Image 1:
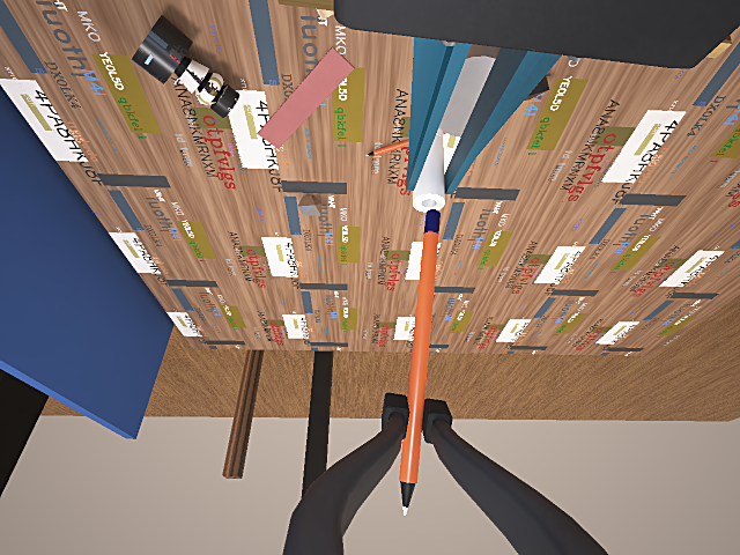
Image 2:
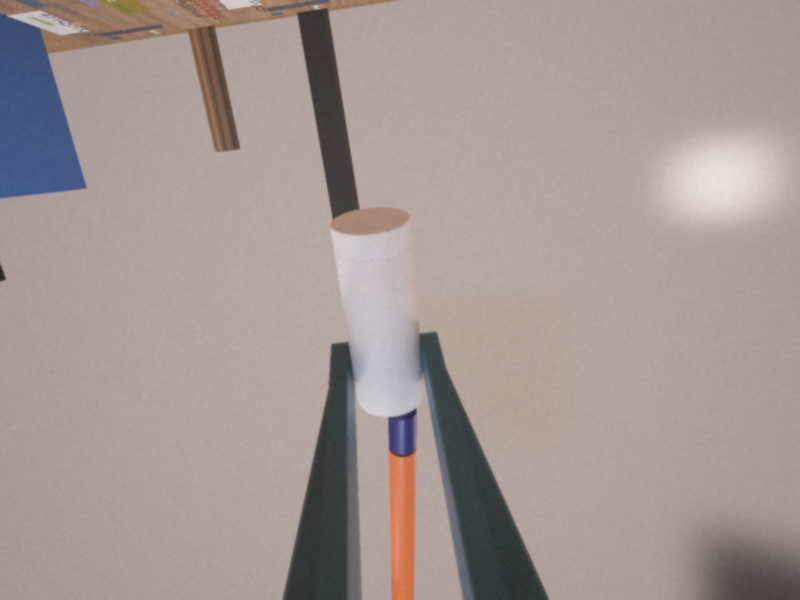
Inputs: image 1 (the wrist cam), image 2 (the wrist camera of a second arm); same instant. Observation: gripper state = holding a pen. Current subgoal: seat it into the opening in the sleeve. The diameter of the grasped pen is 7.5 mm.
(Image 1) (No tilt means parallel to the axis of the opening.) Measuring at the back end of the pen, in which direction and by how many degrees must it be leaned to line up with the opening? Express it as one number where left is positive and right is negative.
-5°

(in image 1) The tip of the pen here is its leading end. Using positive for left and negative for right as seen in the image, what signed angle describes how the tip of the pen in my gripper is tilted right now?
-5°

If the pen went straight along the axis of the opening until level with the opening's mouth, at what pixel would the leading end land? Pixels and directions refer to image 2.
(400, 392)

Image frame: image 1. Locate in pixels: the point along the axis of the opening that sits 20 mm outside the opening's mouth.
(428, 237)

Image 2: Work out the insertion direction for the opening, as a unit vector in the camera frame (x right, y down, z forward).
[-0.09, -0.88, -0.47]

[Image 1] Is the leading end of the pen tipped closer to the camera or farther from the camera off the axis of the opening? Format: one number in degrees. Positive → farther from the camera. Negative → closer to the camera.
-1

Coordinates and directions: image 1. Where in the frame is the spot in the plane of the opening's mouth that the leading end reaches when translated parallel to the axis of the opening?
(433, 204)

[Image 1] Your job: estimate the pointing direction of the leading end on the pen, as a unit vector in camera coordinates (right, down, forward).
[0.13, -0.92, 0.36]

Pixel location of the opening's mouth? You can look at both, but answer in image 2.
(391, 394)

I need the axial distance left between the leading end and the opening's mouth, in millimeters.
4.8 mm

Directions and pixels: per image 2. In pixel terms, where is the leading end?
(402, 407)

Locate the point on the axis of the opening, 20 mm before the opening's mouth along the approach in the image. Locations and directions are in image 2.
(398, 454)

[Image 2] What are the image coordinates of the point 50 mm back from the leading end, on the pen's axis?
(402, 534)

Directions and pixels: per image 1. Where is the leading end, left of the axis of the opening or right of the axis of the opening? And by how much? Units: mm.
right, 2.3 mm

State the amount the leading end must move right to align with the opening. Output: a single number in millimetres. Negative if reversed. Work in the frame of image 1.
-2.3

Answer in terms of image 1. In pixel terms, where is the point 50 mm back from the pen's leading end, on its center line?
(424, 303)

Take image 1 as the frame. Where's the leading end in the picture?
(433, 212)

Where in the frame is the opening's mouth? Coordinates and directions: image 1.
(428, 203)

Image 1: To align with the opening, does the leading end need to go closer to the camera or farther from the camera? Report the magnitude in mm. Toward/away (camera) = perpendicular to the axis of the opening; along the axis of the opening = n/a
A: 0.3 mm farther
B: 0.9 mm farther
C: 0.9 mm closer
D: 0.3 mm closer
C

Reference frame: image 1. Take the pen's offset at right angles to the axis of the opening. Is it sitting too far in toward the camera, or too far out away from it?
Too far out away from it

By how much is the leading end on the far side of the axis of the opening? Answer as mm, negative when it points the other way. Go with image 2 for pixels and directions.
0.3

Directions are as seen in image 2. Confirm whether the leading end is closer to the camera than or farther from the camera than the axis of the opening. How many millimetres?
farther, 0.3 mm
